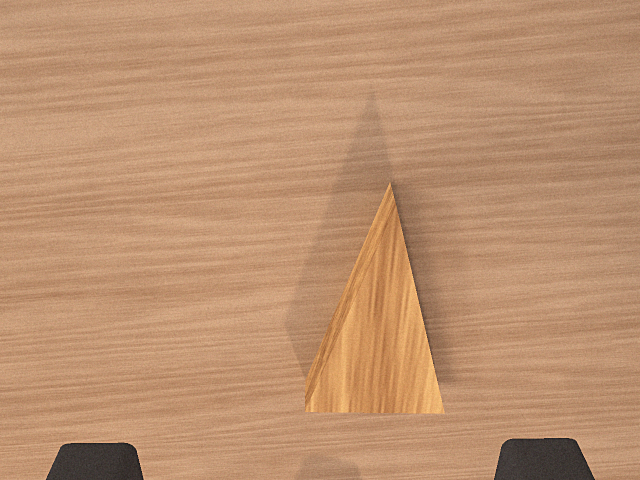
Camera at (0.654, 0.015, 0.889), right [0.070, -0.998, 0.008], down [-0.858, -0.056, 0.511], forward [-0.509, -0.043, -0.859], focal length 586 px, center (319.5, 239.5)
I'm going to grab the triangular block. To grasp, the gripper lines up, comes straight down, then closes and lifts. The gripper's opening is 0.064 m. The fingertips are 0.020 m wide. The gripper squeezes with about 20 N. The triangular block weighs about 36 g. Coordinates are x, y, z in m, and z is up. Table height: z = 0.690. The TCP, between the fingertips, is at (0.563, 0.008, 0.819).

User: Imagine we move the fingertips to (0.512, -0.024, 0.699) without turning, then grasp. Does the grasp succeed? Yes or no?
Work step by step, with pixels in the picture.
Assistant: Open fingertips: (308, 306) and (465, 304)
Their height above the table: 0.009 m
Way in: clear.
The fingers overlap it by 0.011 m from their tips.
Width at the pads: 0.034 m
Once gripped, the pads press on it about 15° from head-on.
Weight: about 36 g
Center of mass: (378, 338), 0.016 m horizontally from the middle of where it's gripped
The pads can hold that.
Answer: Yes

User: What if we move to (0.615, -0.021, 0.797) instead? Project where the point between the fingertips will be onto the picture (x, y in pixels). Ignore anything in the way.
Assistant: (508, 172)

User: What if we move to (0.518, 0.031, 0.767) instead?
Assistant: (230, 421)
